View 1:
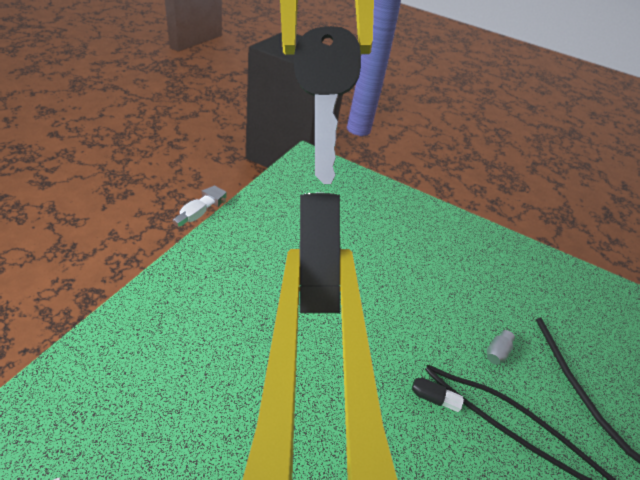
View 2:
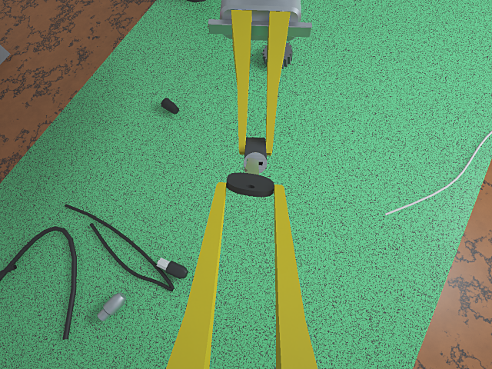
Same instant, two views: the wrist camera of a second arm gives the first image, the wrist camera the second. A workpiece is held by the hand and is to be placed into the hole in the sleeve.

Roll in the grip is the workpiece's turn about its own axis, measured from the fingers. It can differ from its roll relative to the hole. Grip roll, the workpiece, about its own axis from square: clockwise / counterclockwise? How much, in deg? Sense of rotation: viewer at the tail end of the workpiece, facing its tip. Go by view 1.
clockwise, 6.6 deg

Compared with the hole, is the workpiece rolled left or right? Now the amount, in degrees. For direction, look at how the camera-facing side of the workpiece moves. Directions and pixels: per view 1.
left, 6.6 deg

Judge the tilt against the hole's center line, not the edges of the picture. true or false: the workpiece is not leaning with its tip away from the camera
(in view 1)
false

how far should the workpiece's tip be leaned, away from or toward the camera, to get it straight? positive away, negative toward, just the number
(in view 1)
-5.3°

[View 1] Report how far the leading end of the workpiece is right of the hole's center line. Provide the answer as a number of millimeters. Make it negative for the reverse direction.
2.6

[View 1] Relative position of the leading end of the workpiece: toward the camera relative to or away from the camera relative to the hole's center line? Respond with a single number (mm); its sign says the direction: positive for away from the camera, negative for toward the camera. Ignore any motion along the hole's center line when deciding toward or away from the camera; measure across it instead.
-4.0
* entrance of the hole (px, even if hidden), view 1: [319, 196]
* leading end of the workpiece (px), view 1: [327, 184]
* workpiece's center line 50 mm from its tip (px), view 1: [327, 37]
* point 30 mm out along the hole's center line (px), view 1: [319, 113]
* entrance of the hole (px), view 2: [255, 163]
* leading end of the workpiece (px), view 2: [251, 159]
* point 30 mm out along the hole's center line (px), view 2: [255, 185]
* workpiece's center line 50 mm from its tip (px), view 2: [250, 190]
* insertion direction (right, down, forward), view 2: [0.03, -0.44, 0.90]
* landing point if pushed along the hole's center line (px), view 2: [251, 157]
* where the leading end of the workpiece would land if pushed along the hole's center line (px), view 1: [327, 194]

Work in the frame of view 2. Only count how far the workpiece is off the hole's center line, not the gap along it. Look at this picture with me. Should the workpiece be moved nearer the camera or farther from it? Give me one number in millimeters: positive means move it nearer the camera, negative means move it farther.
-4.0 mm

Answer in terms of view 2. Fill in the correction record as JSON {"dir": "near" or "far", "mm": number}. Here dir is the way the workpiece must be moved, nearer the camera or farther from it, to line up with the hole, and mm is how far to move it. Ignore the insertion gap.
{"dir": "far", "mm": 4.0}
